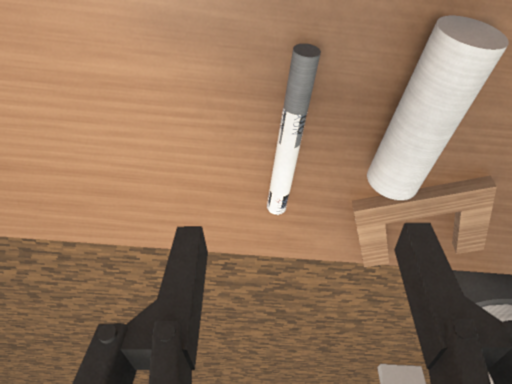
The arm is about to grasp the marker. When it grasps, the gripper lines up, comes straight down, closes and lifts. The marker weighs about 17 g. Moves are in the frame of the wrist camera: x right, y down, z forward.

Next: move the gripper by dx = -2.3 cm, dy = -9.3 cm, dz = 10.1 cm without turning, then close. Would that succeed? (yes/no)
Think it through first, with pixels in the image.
Open fingertips: (186, 59) and (295, 56)
Their height above the table: 1.1 cm
Way in: a finger hits the marker at (305, 72).
Answer: no
